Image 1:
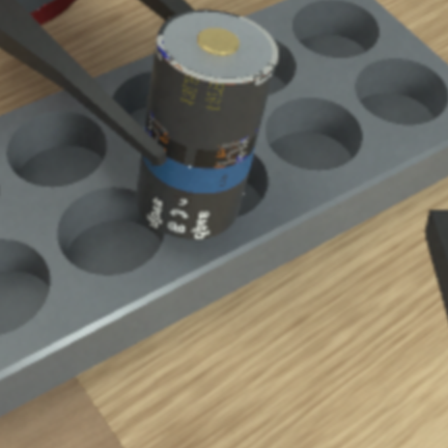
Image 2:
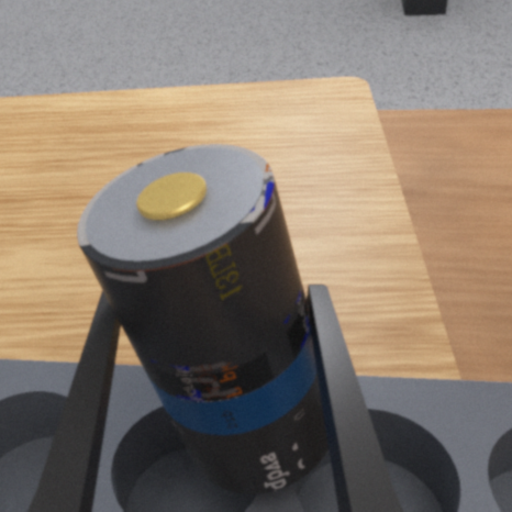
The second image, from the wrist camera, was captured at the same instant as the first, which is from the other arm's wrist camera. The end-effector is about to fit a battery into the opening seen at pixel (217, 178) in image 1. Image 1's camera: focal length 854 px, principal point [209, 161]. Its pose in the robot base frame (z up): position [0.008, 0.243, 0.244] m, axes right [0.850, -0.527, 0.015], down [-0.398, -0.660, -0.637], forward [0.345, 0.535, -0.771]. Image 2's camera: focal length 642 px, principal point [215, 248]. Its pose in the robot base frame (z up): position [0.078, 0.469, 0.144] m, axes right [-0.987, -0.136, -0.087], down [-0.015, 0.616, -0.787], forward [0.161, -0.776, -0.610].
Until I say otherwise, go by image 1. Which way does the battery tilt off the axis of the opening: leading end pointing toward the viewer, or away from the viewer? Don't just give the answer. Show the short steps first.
Leading end at [187, 200]
50 mm back along its center line: [211, 75]
If it were straight, that would be at [186, 89]
The difference has a component of 16.5 px away from the viewer
At about 2.6 px/mm, that's 16.5 / 2.6 = 6.3 mm
Its tail end leans asin(6.3 / 50) = 7° that way, so its leading end points toward the viewer
Final answer: Toward

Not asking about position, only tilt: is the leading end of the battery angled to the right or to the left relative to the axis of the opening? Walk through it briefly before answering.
Leading end at [187, 200]
50 mm back along its center line: [211, 75]
If it were straight, that would be at [186, 89]
The difference has a component of 24.8 px to the right
At about 3.66 px/mm, that's 24.8 / 3.66 = 6.8 mm
Its tail end leans asin(6.8 / 50) = 8° that way, so its leading end points to the left
Final answer: Left

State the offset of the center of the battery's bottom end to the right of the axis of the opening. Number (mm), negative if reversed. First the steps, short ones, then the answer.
Leading end at [187, 200], opening at [217, 178]
Gap along the axis ≈ 5.9 mm
Pushed straight in, it lands at [187, 212]
Its miss has a component of 29.2 px to the left
Scale that way ≈ 3.06 px/mm
Offset = 29.2 / 3.06 = 9.5 mm
Final answer: -9.5

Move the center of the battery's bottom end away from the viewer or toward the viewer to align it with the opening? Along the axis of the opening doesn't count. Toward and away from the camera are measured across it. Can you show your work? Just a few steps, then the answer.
Image 1: leading end at [187, 200], opening at [217, 178]
Image 2: leading end at [260, 424], opening at [188, 461]
Let g be the gap along the axis, d the offset away from image 1's camera, and s the offset to the right in image 1
s ≈ -9.5 mm
In image 1 it looks -7.3 mm out along the axis: 0.62 g + 0.78 d + 0.02 s = -7.3
In image 2 it looks 4.3 mm out along the axis: 0.57 g - 0.51 d + 0.64 s = 4.3
Solving: g = 5.9 mm, d = -13.8 mm
Final answer: Away
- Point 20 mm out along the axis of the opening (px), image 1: [218, 139]
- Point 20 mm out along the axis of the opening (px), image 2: [176, 403]
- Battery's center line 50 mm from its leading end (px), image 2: [192, 250]
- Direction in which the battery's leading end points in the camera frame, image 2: [0.27, 0.75, 0.60]
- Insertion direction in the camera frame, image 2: [0.09, 0.79, 0.61]
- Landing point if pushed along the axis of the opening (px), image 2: [261, 440]
